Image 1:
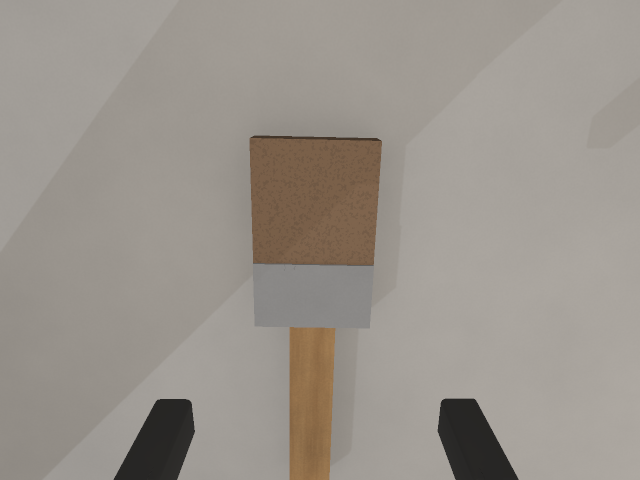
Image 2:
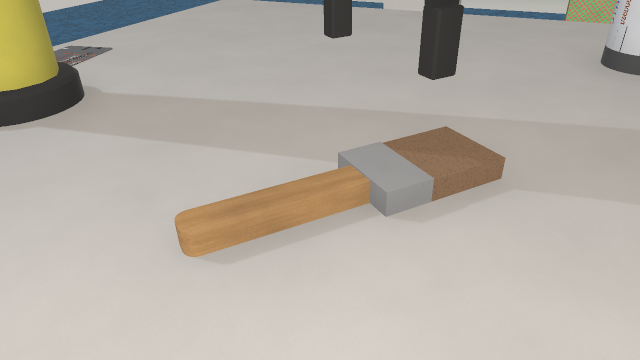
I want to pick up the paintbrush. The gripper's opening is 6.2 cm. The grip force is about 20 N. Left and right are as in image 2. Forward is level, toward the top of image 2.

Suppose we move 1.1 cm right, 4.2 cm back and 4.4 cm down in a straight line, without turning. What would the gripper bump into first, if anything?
Nothing
